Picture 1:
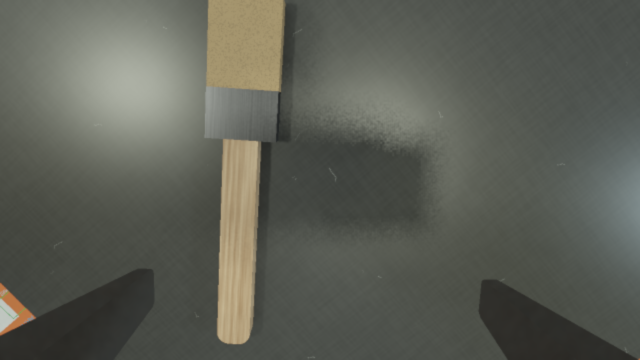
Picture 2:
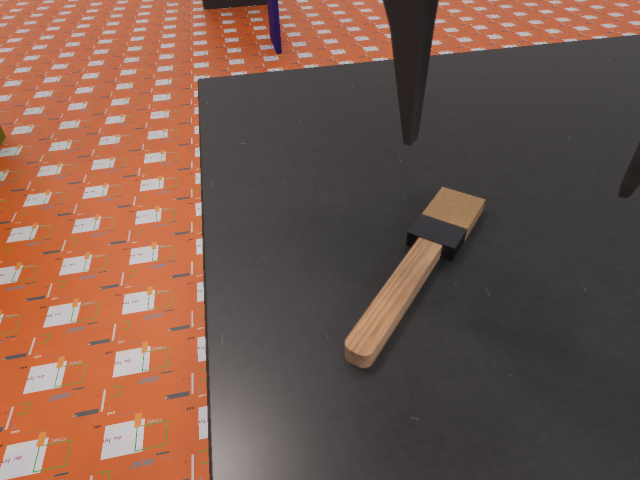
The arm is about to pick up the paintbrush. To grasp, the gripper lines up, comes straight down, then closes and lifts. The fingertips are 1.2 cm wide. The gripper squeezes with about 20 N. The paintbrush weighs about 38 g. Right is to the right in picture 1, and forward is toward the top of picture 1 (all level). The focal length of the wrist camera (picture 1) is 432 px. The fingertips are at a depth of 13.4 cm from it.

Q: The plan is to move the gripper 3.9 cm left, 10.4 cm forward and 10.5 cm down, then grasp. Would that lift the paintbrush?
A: Yes.

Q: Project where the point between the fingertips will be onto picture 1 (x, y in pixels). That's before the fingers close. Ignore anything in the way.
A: [243, 12]

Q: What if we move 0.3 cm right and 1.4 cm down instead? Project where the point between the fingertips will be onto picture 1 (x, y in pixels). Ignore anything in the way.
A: [327, 274]

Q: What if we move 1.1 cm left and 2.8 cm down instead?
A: [289, 259]

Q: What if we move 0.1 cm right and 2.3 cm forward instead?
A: [318, 219]

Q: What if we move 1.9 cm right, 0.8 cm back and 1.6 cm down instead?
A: [372, 293]

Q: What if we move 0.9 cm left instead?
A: [289, 291]

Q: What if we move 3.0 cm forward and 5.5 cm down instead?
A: [318, 169]

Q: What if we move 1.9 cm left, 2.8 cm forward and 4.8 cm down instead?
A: [271, 177]
